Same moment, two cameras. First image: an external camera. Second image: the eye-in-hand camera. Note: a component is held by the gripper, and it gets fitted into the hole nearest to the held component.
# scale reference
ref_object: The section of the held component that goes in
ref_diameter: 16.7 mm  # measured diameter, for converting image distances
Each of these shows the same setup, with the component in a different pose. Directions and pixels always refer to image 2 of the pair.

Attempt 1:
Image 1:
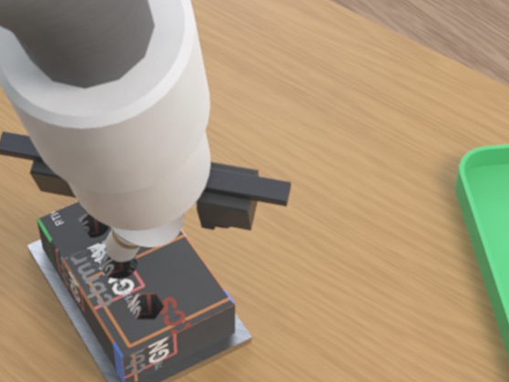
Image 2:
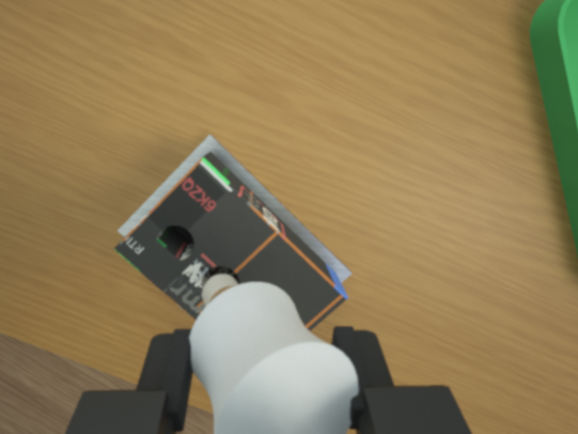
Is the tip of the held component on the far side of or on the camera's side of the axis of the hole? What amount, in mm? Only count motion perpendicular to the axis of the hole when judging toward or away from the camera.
Camera's side, 2.4 mm
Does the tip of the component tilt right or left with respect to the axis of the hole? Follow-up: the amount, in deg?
Left, 21.0 deg
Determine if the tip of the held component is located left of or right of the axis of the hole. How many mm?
Left, 0.9 mm
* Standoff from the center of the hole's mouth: 7.8 mm

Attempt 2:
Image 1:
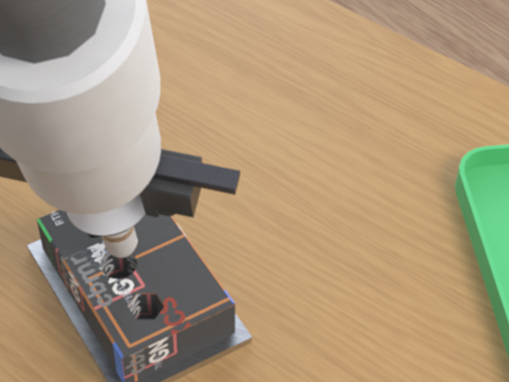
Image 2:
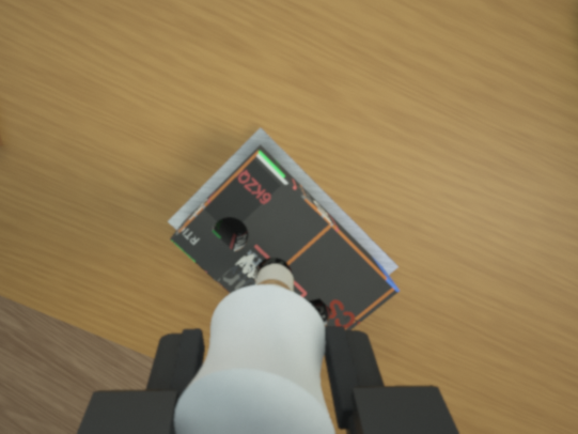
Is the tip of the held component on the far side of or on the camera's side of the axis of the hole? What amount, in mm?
Camera's side, 4.3 mm
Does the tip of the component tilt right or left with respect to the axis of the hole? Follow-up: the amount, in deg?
Right, 5.5 deg
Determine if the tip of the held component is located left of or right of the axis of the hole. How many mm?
Right, 1.4 mm
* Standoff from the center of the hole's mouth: 8.8 mm
